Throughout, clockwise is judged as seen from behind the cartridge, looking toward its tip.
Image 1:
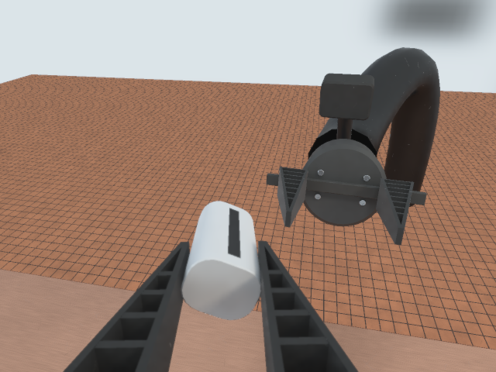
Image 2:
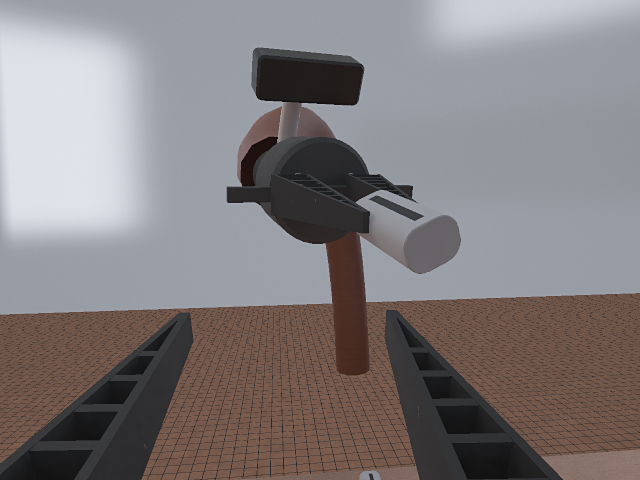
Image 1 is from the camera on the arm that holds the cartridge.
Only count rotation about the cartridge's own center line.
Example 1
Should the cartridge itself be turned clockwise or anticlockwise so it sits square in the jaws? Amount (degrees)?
24° anticlockwise

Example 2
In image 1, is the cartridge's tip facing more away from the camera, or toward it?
away

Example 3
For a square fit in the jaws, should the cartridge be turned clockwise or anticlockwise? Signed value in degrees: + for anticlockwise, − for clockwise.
24

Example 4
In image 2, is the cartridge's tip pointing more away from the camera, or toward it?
toward
